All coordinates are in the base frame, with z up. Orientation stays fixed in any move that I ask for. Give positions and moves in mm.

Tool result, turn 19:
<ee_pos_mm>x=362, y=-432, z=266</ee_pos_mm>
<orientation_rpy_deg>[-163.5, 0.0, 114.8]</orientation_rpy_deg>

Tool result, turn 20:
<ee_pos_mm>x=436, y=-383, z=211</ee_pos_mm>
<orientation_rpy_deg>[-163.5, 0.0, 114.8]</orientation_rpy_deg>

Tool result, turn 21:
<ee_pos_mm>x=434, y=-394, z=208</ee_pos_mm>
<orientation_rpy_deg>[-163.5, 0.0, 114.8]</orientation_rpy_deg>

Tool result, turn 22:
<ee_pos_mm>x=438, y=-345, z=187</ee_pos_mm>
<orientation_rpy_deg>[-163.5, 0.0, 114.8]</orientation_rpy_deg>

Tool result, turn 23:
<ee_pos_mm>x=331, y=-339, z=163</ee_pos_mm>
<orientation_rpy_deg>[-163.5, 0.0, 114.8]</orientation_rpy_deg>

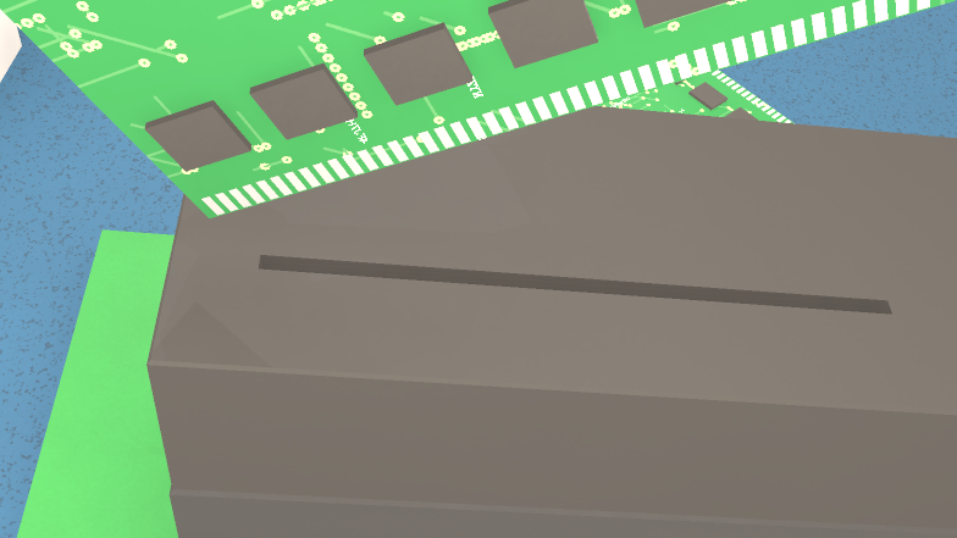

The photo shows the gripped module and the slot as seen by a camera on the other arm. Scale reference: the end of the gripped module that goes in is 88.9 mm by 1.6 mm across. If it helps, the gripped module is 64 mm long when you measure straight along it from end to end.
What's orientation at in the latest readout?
[-163.5, 0.0, 114.8]
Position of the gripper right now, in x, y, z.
x=331, y=-339, z=163
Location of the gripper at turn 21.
x=434, y=-394, z=208
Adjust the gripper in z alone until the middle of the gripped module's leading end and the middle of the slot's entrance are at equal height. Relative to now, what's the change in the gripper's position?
x=0, y=0, z=-29
